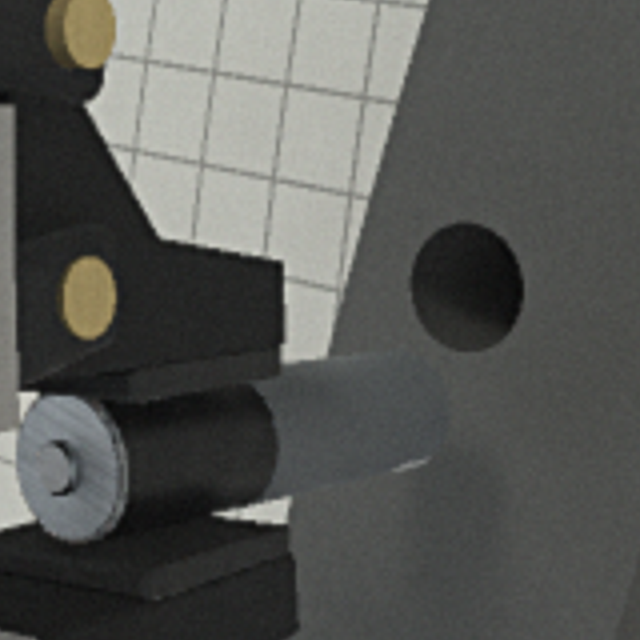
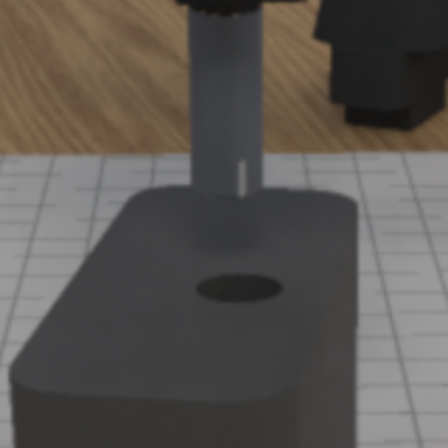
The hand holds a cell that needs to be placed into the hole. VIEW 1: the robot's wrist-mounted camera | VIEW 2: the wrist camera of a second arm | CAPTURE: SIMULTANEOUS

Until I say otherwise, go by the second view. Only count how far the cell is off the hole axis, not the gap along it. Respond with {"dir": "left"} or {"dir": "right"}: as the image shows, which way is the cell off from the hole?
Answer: {"dir": "left"}
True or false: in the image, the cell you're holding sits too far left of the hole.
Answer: True
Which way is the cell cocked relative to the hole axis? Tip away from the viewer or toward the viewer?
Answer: away
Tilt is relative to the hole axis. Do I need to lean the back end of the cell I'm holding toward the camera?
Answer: No.
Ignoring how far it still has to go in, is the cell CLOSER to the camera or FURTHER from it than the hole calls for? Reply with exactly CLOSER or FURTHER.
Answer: FURTHER
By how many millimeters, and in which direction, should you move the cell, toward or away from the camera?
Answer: 10.0 mm toward the camera
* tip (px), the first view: (401, 408)
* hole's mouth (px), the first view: (466, 287)
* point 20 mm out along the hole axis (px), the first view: (352, 301)
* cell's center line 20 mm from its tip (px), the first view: (272, 431)
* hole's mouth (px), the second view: (239, 288)
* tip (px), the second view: (227, 187)
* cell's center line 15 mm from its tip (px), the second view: (226, 86)
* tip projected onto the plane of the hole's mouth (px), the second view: (228, 265)
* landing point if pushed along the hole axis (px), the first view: (465, 393)
